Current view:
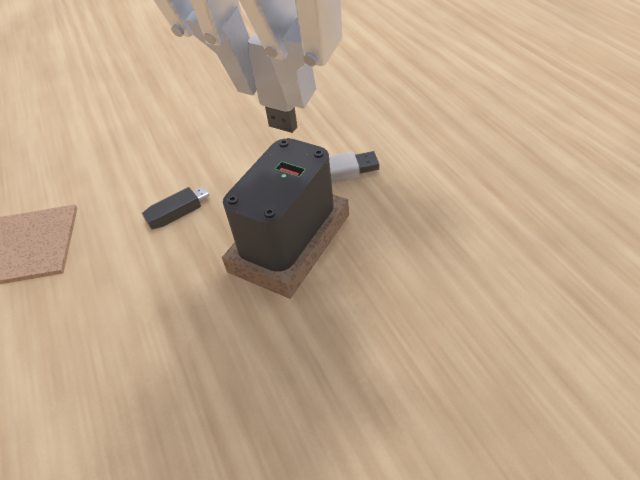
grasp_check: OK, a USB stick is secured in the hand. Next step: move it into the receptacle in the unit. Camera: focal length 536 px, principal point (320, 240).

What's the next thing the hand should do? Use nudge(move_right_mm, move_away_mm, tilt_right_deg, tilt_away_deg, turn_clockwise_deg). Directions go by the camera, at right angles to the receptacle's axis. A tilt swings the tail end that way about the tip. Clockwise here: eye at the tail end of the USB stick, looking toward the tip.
nudge(0.0, 0.0, 0, 0, 0)
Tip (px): (283, 127)
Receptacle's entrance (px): (290, 169)
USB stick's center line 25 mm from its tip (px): (274, 74)
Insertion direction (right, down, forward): [0.09, 0.66, 0.75]
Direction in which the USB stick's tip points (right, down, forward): [0.09, 0.66, 0.75]
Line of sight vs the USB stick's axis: 54°
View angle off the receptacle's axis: 50°

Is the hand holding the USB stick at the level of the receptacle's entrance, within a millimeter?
No
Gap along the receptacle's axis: 23.2 mm
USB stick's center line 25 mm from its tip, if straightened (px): (274, 74)
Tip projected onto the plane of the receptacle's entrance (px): (290, 169)
